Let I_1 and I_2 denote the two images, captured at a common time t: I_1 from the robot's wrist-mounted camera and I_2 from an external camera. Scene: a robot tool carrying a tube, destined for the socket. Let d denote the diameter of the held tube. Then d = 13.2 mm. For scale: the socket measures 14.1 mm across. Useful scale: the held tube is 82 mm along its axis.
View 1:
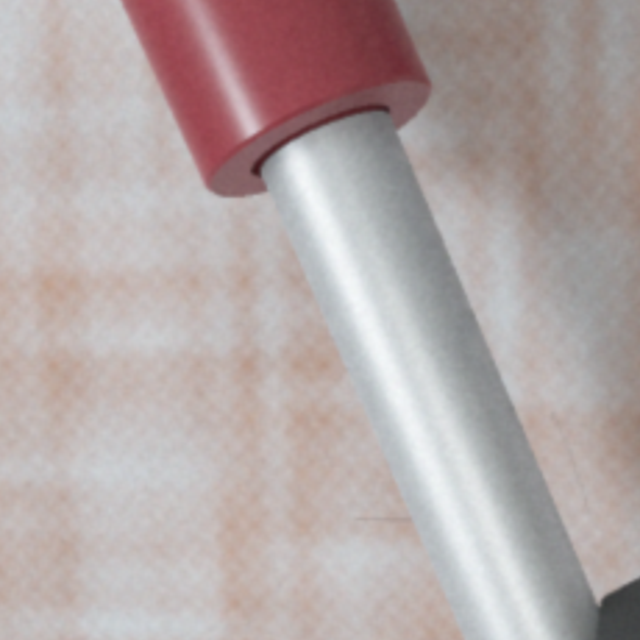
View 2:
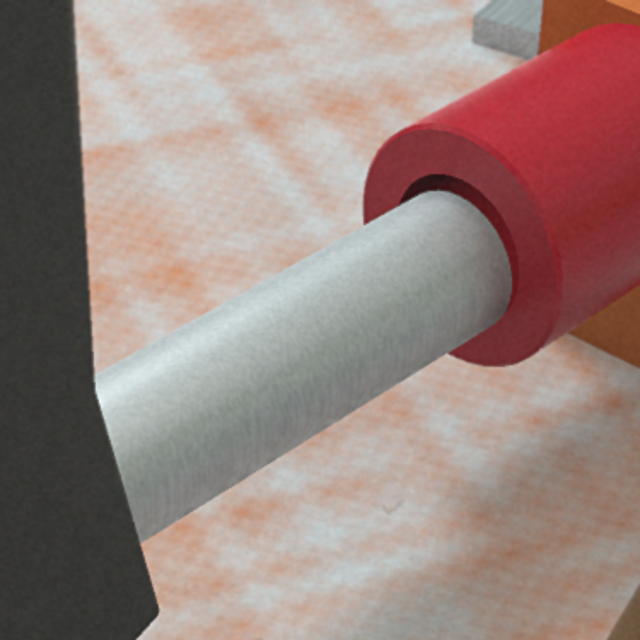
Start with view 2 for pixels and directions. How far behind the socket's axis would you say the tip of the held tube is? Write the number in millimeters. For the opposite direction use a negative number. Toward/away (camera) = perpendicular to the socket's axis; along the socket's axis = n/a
1
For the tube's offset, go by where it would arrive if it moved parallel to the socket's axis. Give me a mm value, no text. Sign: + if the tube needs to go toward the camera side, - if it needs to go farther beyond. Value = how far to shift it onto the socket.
1
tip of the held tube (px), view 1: (326,145)
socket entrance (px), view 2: (456,249)
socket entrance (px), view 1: (320,141)
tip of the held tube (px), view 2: (454,261)
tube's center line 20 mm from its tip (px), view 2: (299,352)
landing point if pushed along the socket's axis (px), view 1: (325,143)
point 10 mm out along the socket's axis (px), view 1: (366,244)
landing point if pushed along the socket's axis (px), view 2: (455,260)
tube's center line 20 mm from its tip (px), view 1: (413,348)
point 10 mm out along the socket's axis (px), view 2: (382,294)
